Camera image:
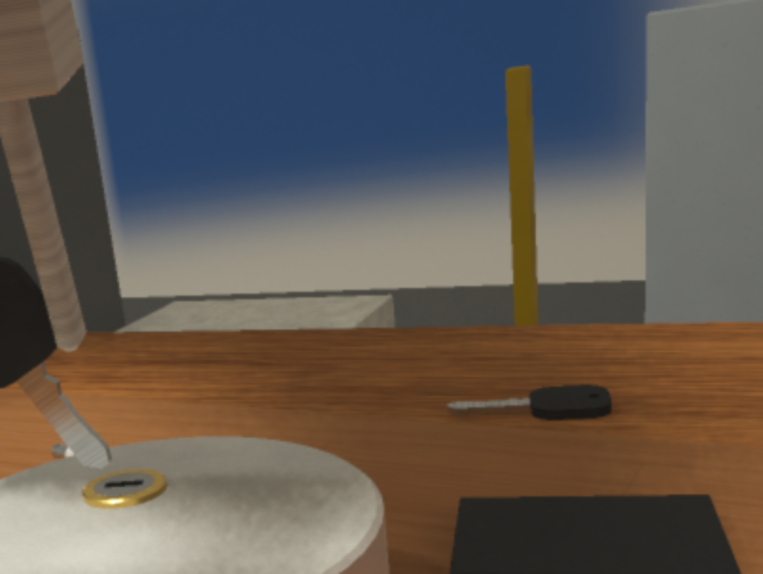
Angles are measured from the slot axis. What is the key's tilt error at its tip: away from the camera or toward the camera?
The tip is off by 8° toward the camera.

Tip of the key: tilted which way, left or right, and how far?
28° to the right

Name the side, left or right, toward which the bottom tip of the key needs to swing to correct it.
left

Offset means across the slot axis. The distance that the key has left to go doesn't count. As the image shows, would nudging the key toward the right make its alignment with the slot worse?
No

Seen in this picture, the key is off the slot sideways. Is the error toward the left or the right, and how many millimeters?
Toward the left, 3.3 mm
